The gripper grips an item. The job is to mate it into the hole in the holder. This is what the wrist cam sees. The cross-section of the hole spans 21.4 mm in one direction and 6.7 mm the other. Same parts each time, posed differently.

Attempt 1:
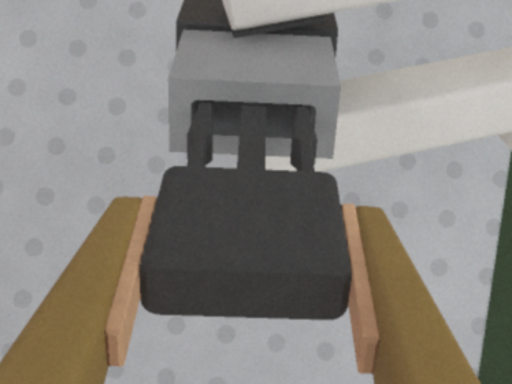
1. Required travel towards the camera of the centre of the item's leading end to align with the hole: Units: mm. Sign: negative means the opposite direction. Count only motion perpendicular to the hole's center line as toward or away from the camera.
0.0
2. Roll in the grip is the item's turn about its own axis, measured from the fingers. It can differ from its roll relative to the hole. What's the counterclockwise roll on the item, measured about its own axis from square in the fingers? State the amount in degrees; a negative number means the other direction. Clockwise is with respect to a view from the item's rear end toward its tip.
0.0
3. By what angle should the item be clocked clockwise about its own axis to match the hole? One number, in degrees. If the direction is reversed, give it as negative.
0.0
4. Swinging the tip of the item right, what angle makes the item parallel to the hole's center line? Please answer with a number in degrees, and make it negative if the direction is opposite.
0.0
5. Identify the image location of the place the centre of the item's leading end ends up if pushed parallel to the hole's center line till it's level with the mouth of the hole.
(253, 119)
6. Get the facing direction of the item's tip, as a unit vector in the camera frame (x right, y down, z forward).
[-0.02, -0.45, 0.89]

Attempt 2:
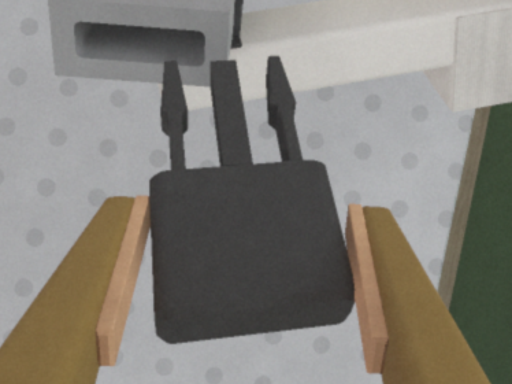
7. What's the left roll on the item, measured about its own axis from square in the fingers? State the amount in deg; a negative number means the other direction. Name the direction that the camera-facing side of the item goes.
-1.3
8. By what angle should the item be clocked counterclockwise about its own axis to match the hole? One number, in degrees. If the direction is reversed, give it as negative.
-1.7
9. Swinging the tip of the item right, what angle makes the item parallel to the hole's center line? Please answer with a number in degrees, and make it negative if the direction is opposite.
+13.1
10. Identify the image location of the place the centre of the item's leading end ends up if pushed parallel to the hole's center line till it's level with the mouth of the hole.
(224, 58)
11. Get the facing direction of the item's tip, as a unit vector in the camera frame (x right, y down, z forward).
[-0.16, -0.74, 0.66]

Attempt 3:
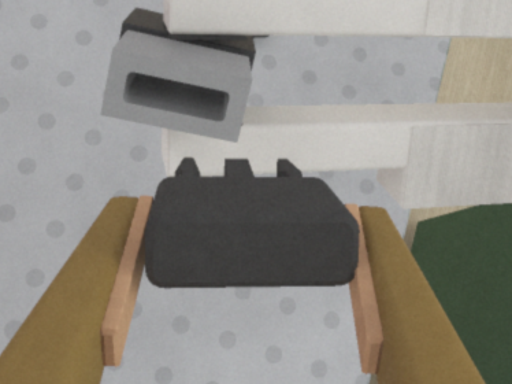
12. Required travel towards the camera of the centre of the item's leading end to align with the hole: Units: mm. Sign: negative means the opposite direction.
+6.0
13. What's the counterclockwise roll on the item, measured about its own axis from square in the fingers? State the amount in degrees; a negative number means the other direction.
+1.0
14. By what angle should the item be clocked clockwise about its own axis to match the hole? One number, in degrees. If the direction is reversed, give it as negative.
+10.8
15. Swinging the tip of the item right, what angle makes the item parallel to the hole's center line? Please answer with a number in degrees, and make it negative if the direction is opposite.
+1.0
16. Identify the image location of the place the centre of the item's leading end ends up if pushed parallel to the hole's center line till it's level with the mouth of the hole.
(233, 129)
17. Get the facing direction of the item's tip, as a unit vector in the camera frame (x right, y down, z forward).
[-0.12, -0.11, 0.99]
